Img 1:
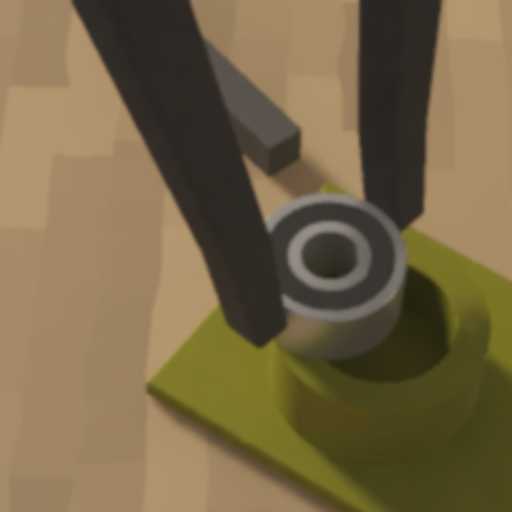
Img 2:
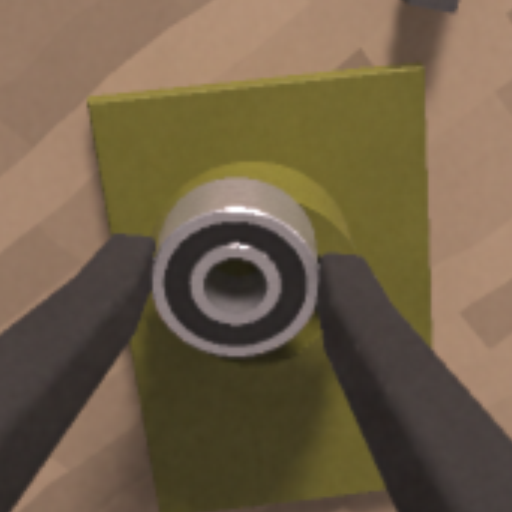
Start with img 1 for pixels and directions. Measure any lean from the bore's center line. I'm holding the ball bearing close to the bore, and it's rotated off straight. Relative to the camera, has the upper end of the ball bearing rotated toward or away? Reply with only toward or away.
toward
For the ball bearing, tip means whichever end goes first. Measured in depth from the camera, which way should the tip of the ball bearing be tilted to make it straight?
Toward the camera
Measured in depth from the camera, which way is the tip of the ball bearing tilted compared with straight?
Away from the camera
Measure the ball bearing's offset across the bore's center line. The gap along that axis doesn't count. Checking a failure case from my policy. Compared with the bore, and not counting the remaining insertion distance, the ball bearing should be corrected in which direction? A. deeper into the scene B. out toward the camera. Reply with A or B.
B
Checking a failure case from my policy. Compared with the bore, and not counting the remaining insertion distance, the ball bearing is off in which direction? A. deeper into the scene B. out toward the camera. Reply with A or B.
A
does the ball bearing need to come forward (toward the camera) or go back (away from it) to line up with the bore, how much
forward, 3 mm
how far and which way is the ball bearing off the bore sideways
10 mm left
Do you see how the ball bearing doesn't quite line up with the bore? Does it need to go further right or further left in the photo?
It needs to go further right.
